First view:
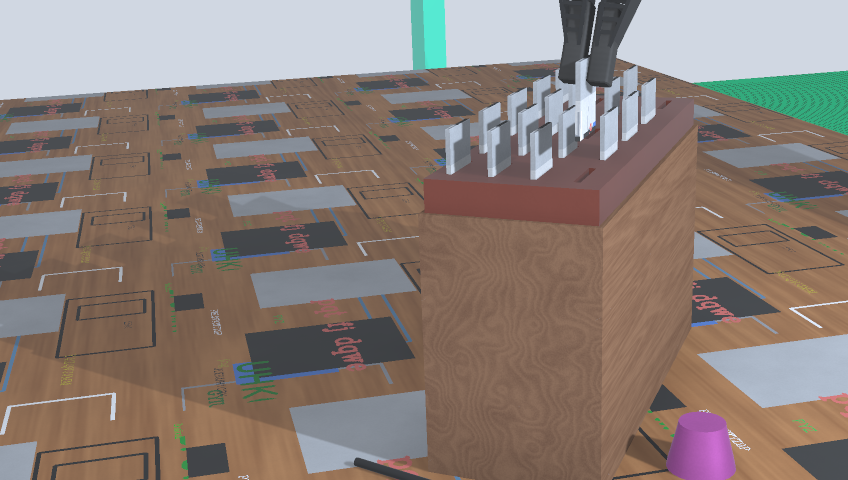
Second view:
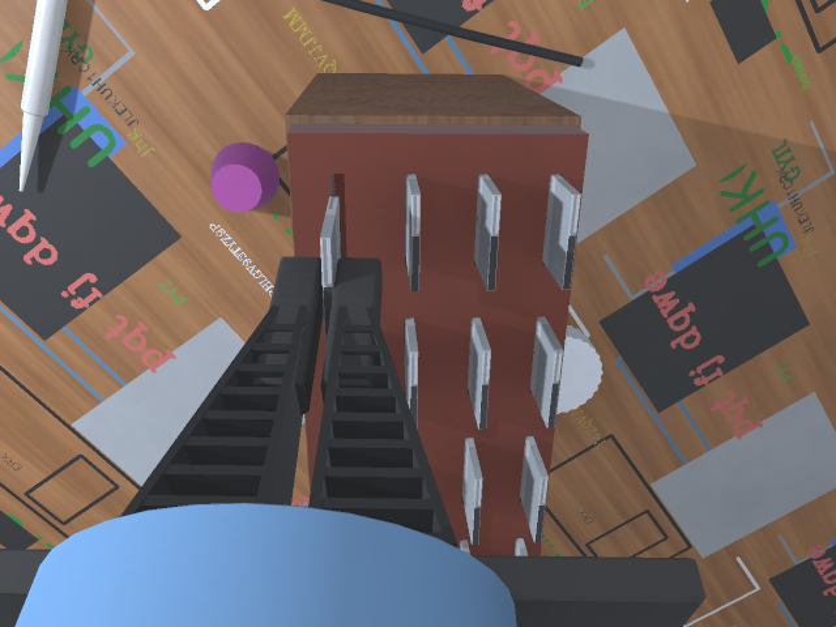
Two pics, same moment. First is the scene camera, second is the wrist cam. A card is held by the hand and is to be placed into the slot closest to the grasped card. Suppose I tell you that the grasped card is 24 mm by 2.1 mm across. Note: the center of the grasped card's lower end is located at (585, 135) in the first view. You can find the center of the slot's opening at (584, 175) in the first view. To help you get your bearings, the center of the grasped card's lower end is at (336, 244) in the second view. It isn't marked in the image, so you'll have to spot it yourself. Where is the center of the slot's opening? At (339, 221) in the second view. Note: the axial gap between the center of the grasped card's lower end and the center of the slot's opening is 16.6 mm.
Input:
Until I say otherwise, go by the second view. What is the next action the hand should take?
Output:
Shift the card 0.001 m closer to the camera. Then slide it straight in.
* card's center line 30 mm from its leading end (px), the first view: (586, 62)
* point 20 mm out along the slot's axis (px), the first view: (585, 127)
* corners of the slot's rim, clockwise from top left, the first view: (572, 182), (588, 167), (596, 168), (580, 182)
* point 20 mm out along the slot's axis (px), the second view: (335, 246)
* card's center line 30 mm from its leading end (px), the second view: (328, 292)
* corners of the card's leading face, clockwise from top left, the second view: (329, 194), (339, 194), (342, 290), (333, 290)
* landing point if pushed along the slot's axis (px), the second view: (339, 223)
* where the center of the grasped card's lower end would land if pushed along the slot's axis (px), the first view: (585, 174)
